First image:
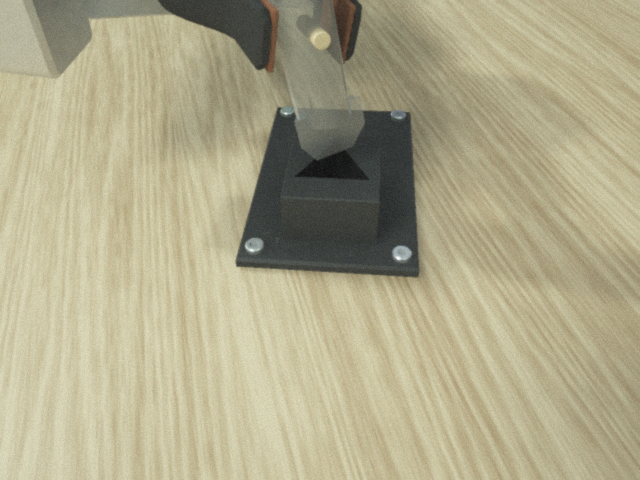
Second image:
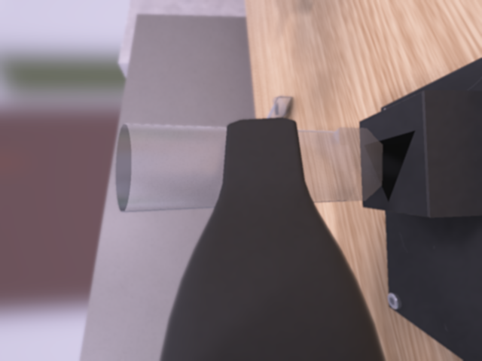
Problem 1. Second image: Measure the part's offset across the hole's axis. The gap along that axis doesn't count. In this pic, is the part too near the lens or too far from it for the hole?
Too near
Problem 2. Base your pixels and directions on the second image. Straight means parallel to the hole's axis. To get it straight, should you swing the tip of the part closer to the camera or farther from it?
closer
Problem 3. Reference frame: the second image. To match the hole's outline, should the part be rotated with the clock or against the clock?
with
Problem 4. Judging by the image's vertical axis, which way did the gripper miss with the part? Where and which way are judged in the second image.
Down
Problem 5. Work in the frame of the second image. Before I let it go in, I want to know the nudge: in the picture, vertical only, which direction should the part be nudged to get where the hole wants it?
Up
